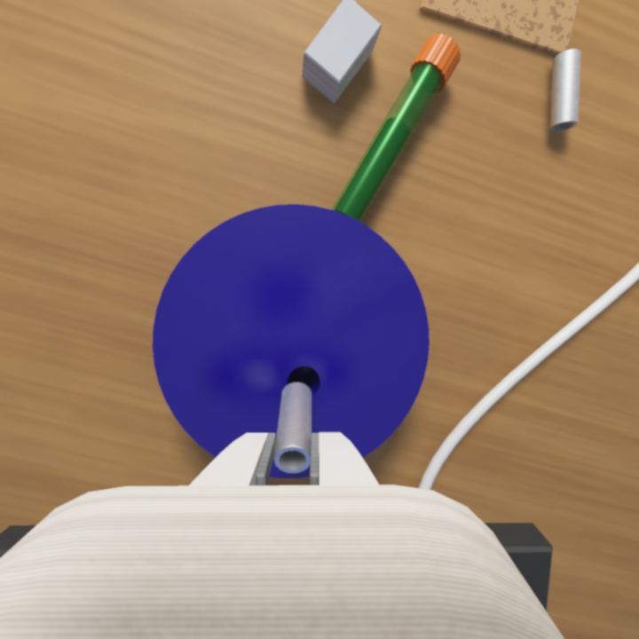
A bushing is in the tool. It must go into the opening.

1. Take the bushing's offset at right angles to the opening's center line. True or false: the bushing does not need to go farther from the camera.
True
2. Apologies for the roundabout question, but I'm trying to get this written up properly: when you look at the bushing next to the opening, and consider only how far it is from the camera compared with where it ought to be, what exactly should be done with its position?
Move it closer to the camera
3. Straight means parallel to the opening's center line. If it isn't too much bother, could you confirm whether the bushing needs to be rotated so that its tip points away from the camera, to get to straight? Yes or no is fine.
Yes
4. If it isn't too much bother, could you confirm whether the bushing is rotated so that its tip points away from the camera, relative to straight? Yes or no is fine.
No
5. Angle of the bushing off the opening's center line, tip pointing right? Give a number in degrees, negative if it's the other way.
7
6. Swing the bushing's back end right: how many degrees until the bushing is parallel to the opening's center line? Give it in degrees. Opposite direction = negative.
7
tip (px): (296,394)
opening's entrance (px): (303,382)
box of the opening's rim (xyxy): [287, 366, 320, 398]
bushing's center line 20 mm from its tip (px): (294,432)
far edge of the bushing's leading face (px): (299,406)
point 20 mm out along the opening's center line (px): (307,397)
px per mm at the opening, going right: 2.6
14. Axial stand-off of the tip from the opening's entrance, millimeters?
Unclear when looking along the axis: probably 2 to 17 mm. A side view would settle it.
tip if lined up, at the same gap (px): (304,385)
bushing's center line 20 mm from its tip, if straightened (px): (299,412)
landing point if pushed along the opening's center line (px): (296,390)
